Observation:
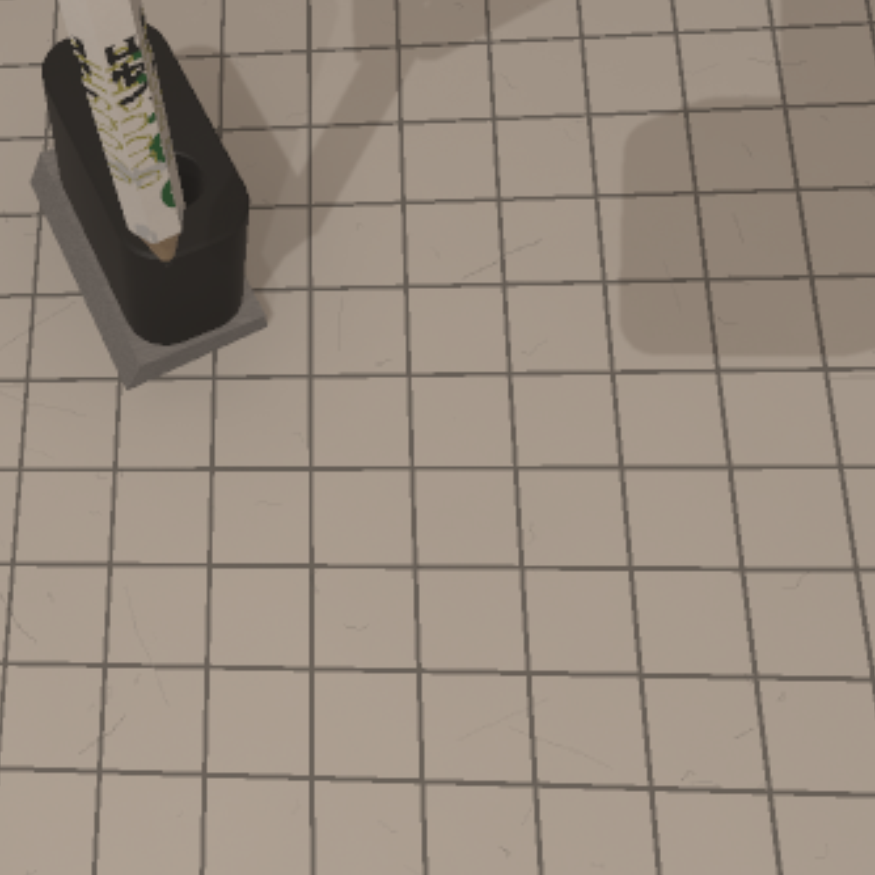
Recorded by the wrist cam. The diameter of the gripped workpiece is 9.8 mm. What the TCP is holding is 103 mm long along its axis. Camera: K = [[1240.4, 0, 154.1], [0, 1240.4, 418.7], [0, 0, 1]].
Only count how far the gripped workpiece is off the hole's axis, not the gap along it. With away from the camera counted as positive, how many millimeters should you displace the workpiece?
28.4 mm
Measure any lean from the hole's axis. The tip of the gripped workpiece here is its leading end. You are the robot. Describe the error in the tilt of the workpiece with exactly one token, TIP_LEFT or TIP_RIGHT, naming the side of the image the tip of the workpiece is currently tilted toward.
TIP_RIGHT
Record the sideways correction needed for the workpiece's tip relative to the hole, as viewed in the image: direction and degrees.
Left, 6°
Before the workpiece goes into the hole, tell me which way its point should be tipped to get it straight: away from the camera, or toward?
Toward
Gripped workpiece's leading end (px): [168, 264]
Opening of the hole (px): [170, 180]
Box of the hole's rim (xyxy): [136, 152, 203, 209]
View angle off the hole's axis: 33 degrees
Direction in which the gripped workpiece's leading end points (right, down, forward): [0.13, 0.33, 0.93]
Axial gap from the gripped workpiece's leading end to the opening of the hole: 17.5 mm
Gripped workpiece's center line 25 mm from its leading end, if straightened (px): [165, 182]
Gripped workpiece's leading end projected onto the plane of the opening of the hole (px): [170, 311]
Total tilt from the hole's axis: 6 degrees
